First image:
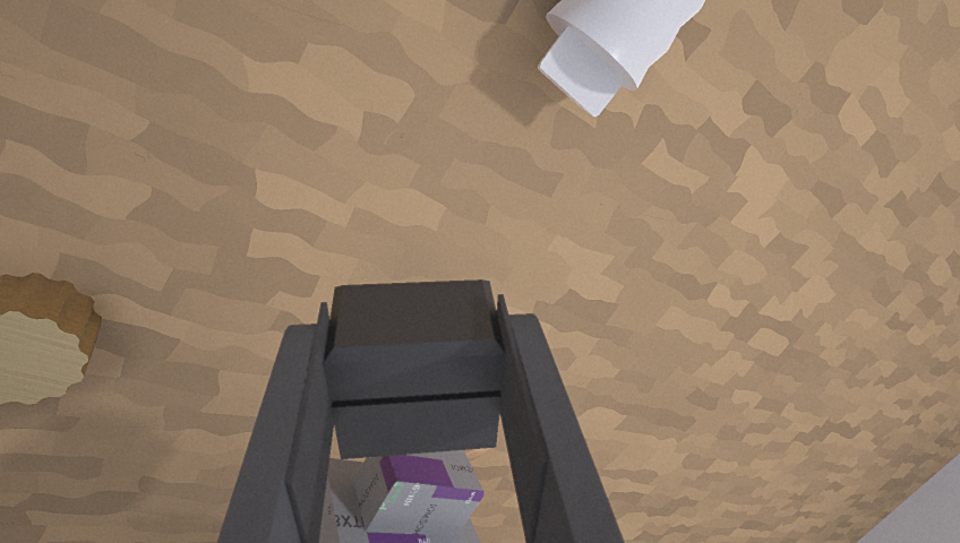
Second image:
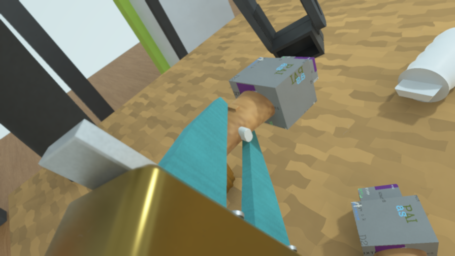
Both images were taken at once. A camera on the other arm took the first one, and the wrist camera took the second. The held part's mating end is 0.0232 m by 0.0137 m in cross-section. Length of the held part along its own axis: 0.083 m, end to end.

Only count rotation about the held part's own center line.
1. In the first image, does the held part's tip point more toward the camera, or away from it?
toward

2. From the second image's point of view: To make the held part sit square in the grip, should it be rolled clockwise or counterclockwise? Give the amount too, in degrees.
counterclockwise, 6°

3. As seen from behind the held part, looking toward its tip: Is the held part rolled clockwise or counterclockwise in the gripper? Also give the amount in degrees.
clockwise, 6°

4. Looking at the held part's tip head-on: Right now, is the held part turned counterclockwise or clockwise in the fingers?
counterclockwise

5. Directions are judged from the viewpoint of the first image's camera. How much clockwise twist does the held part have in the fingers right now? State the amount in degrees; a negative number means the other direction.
-6
